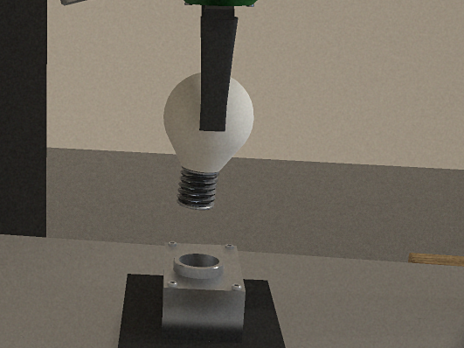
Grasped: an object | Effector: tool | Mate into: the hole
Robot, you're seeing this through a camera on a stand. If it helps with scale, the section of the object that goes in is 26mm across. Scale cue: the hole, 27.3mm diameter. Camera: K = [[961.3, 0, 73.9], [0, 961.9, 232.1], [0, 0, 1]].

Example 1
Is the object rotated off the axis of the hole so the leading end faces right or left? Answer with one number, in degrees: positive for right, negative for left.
-5
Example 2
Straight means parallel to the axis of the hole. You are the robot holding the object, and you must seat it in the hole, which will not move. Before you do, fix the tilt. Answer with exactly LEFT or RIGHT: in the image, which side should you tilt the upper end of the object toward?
LEFT
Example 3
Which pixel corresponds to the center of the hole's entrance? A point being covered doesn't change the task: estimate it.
(198, 260)
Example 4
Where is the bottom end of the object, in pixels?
(195, 204)
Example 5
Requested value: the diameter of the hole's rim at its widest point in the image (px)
40
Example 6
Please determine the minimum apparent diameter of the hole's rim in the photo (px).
13
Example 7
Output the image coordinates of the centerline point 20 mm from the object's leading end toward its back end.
(199, 175)
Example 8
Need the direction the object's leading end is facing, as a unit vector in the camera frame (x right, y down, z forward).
[-0.10, 0.94, 0.34]
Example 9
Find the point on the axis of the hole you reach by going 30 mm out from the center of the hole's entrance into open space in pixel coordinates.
(201, 217)
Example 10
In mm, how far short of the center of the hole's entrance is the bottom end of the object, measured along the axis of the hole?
39.2 mm
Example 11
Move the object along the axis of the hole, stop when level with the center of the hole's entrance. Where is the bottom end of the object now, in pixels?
(192, 259)
